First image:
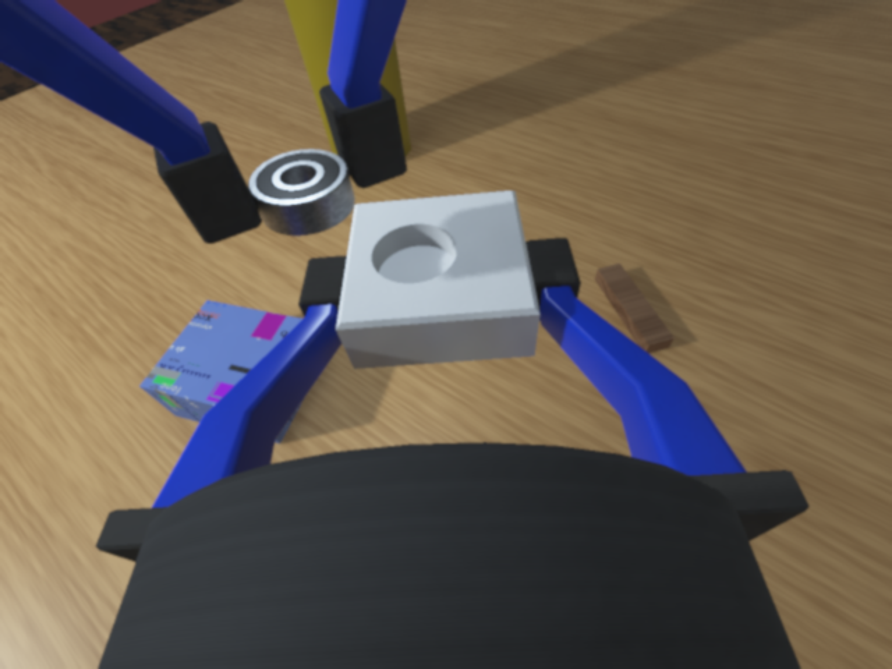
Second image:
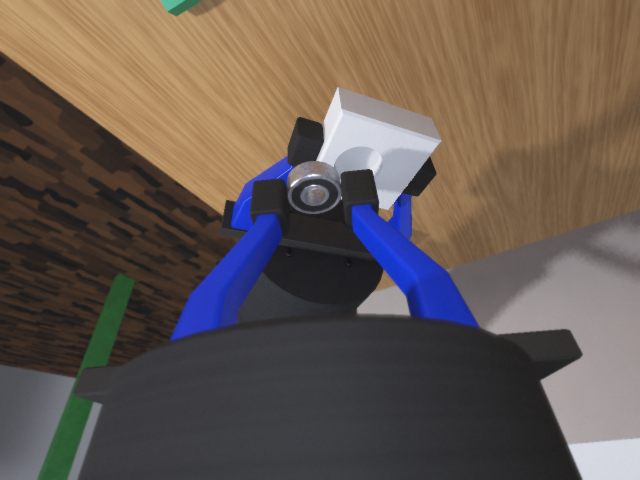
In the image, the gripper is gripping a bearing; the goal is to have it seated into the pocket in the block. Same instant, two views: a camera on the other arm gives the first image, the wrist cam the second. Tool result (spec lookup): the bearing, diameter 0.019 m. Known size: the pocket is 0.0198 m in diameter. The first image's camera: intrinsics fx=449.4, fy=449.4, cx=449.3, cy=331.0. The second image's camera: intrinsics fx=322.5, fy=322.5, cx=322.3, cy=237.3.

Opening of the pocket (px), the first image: (414, 252)
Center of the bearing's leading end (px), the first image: (308, 205)
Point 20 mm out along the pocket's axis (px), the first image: (399, 175)
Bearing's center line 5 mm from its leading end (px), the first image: (301, 184)
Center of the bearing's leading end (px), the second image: (313, 182)
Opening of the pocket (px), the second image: (358, 166)
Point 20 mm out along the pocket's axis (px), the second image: (364, 202)
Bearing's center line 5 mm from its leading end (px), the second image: (314, 191)
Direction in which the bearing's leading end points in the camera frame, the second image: [-0.09, -0.79, 0.61]
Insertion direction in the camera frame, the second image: [-0.05, -0.79, 0.61]
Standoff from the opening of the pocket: 15.1 mm
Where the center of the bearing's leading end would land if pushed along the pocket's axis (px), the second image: (312, 155)
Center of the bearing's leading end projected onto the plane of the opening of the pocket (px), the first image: (330, 259)
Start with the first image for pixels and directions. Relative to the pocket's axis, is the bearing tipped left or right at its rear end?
Right
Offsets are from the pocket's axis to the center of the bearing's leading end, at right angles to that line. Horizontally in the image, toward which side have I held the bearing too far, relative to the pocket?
The left.
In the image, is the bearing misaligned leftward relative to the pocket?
Yes
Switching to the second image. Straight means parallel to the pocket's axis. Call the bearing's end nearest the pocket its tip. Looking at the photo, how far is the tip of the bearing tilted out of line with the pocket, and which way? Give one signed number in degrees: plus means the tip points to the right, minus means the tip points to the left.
-3°
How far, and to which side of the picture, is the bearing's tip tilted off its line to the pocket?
3° to the left
